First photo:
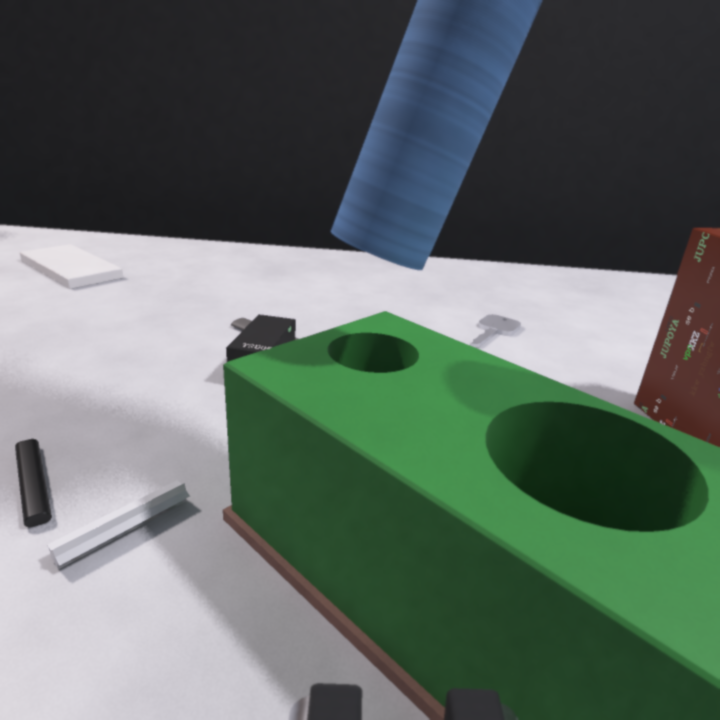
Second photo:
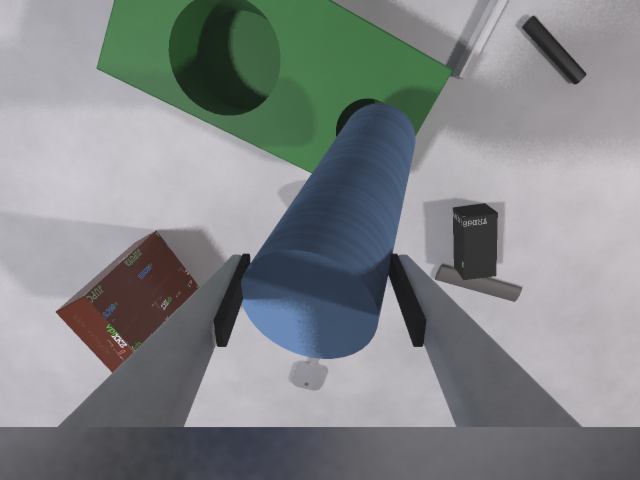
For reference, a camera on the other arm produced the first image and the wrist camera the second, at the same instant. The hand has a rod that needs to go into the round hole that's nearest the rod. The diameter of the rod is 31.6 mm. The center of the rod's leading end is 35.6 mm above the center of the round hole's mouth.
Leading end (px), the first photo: (377, 249)
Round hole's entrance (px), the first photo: (373, 351)
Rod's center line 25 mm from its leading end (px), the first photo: (409, 172)
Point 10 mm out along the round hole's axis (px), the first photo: (375, 324)
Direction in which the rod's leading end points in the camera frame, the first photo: [-0.37, 0.87, 0.32]
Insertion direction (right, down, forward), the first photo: [-0.06, 0.89, 0.46]
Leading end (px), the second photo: (378, 140)
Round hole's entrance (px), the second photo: (366, 130)
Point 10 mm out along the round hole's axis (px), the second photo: (368, 133)
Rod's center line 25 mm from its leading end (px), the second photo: (368, 162)
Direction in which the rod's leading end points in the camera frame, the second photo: [0.26, -0.54, 0.80]
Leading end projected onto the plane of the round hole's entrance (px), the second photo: (369, 130)
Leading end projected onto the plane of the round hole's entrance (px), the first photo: (369, 350)
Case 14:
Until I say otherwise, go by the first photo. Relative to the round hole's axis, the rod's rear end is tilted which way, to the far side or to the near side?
Far side
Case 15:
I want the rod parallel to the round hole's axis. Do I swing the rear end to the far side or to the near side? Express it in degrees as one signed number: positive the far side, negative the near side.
-8
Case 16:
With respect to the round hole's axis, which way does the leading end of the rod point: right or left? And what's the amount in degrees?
18° left
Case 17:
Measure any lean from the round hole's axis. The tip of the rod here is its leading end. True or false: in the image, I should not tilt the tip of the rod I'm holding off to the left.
True
